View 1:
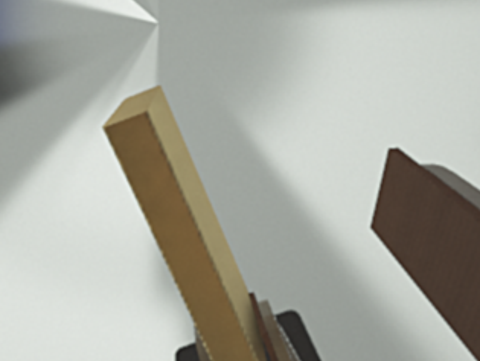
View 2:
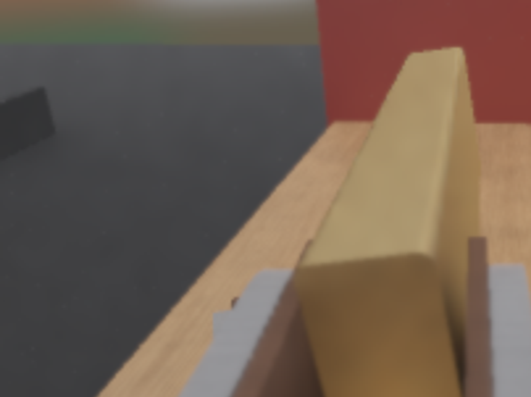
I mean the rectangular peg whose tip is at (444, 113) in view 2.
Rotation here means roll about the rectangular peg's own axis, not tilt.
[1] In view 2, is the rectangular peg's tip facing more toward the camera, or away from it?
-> Away
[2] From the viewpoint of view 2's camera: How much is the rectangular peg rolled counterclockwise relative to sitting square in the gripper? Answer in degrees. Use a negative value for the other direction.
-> 7
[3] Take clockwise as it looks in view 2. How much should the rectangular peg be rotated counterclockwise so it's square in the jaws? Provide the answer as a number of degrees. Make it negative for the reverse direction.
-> -7
